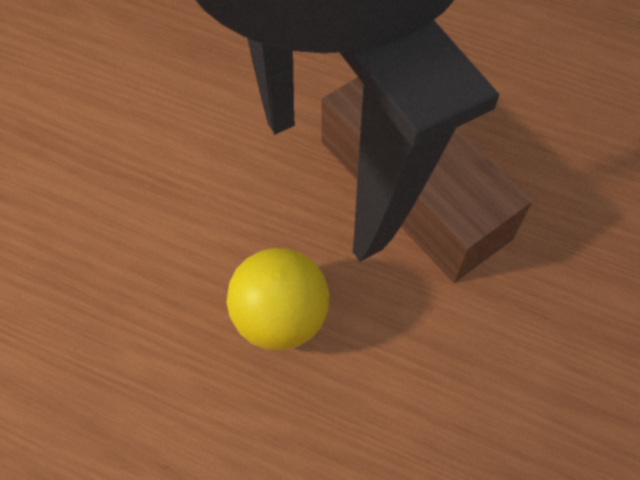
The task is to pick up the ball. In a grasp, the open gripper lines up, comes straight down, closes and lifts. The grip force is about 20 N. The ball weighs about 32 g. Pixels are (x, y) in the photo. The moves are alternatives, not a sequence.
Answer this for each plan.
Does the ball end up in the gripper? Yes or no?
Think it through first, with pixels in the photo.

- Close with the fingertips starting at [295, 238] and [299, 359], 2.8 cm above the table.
Way in: clear.
The fingers overlap it by 1.8 cm from their tips.
Width at the pads: 4.3 cm
Once gripped, the pads press on it about 15° from head-on.
Weight: about 32 g
Center of mass: [278, 298], 0.9 cm horizontally from the middle of where it's gripped
The pads can hold that.
Answer: Yes

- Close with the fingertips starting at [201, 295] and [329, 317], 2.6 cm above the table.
Way in: clear.
The fingers overlap it by 2.1 cm from their tips.
Width at the pads: 4.5 cm
Once gripped, the pads press on it about 15° from head-on.
Weight: about 32 g
Center of mass: [278, 298], 0.6 cm horizontally from the middle of where it's gripped
The pads can hold that.
Answer: Yes

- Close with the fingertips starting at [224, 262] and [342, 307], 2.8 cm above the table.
Way in: clear.
The fingers overlap it by 1.8 cm from their tips.
Width at the pads: 4.4 cm
Once gripped, the pads press on it about 10° from head-on.
Weight: about 32 g
Center of mass: [278, 298], 0.5 cm horizontally from the middle of where it's gripped
The pads can hold that.
Answer: Yes
